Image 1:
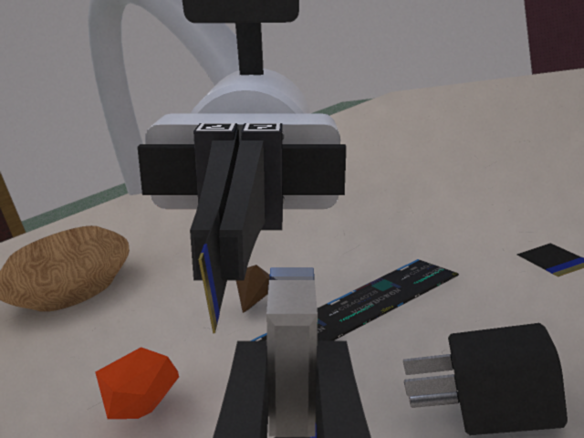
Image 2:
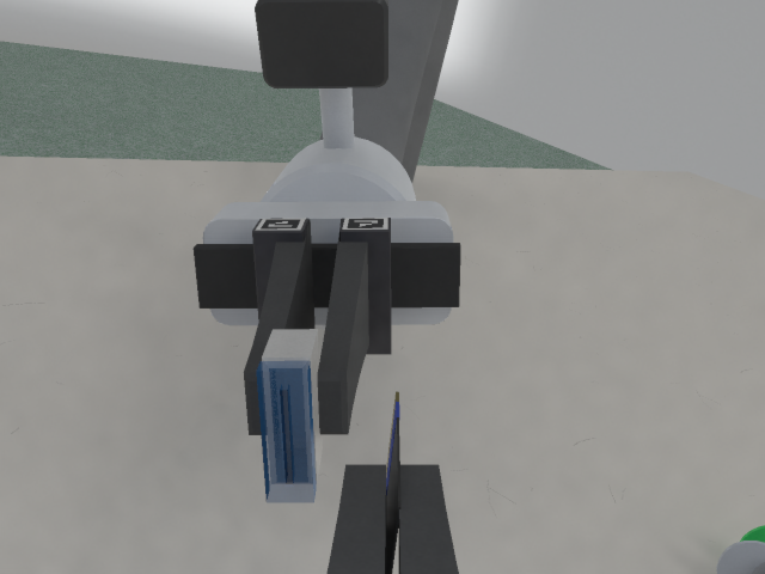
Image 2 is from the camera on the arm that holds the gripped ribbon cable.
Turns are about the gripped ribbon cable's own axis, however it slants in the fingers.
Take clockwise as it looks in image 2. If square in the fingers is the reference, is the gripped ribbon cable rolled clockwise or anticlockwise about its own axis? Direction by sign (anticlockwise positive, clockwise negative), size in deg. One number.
-6.5
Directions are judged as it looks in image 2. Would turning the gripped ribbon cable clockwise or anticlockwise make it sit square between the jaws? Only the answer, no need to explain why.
Anticlockwise
